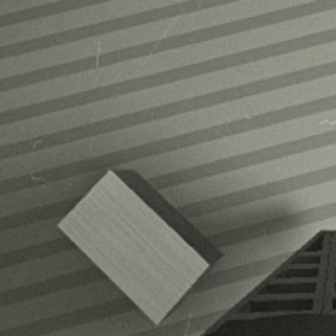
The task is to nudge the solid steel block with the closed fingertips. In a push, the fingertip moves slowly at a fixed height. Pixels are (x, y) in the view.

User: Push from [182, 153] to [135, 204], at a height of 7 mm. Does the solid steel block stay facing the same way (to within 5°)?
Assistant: No.
